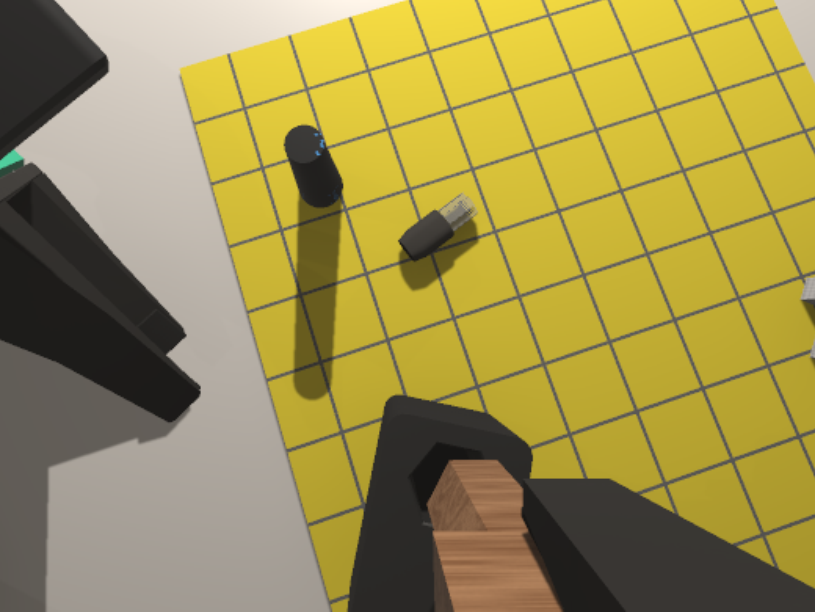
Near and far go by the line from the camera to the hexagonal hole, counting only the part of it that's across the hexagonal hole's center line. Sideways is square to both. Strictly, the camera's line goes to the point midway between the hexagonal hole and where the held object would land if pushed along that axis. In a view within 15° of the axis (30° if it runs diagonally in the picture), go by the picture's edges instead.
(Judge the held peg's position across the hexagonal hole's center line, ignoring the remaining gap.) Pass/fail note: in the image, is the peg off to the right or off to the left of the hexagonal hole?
Off to the right
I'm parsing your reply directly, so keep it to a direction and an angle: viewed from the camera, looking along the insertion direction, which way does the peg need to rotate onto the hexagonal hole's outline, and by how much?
clockwise 12°
